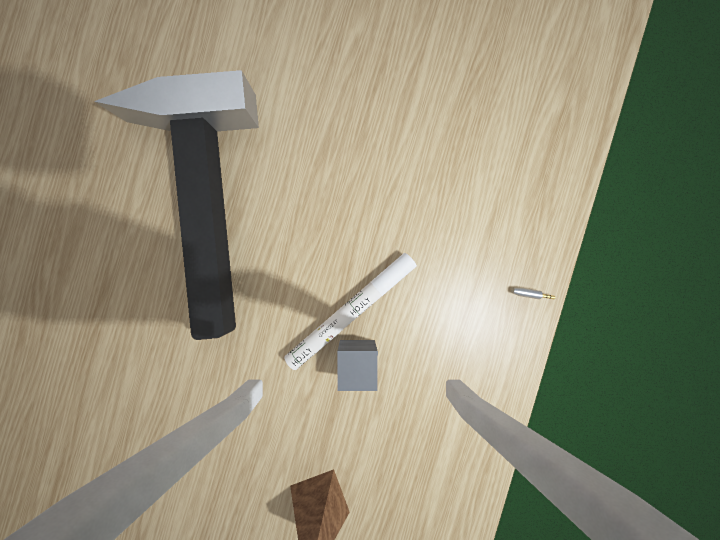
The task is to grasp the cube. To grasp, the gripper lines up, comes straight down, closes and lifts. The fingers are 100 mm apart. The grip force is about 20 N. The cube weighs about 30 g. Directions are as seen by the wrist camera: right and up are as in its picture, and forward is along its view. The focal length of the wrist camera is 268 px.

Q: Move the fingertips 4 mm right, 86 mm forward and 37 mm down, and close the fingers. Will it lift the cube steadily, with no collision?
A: No.
